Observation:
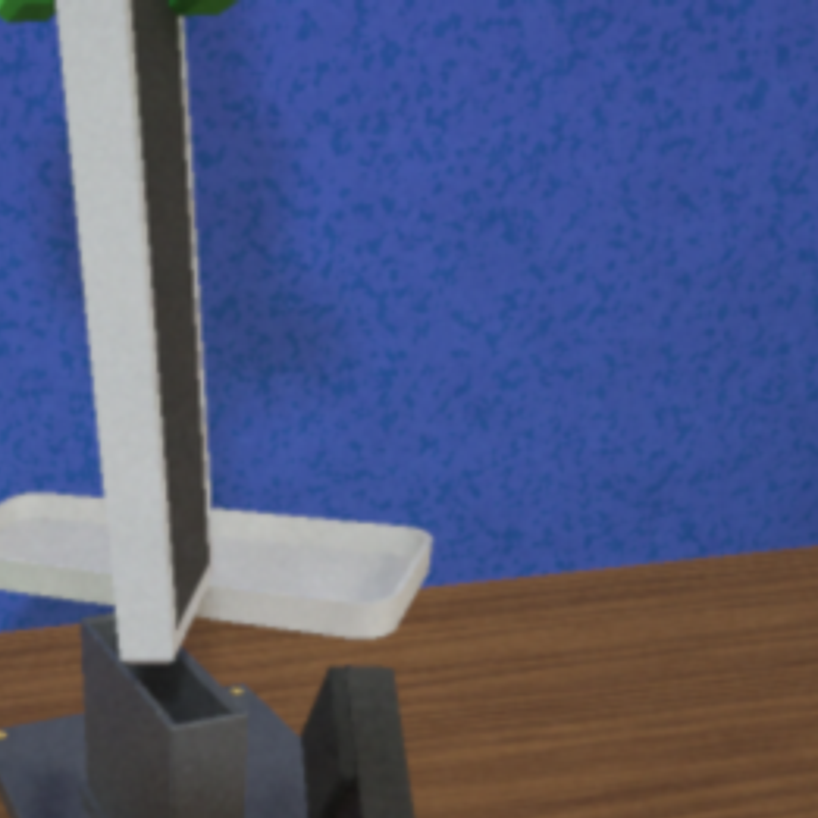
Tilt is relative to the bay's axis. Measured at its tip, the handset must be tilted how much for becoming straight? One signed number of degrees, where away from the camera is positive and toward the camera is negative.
+4°
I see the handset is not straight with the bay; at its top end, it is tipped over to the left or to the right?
It is tipped to the left.
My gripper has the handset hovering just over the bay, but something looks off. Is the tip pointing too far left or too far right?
Too far right.
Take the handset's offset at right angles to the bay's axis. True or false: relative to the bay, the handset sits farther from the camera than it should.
False
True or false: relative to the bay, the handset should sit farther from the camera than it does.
True
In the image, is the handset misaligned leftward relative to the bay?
No
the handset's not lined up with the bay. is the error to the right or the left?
to the right
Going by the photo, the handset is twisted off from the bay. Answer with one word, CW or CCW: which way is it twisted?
CW
